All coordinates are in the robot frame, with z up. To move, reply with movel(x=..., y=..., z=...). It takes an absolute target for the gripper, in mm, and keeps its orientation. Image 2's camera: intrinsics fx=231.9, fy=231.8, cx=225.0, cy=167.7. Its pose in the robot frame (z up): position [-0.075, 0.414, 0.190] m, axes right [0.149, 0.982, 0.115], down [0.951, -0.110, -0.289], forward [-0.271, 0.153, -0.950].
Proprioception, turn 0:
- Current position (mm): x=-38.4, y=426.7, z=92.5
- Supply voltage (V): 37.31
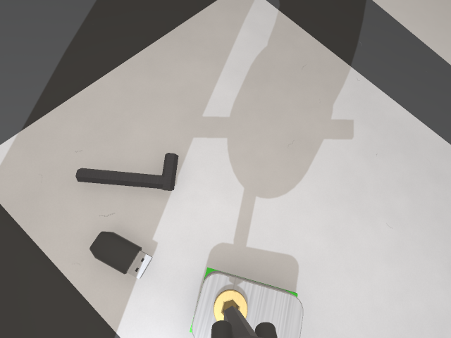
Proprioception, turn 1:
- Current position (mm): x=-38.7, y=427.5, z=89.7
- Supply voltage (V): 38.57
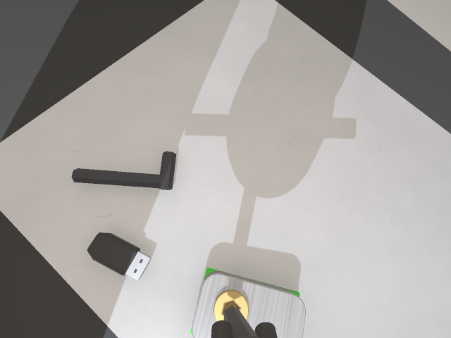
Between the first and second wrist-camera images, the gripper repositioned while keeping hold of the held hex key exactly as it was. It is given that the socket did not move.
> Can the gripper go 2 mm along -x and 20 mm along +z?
movel(x=-40.7, y=427.5, z=109.7)
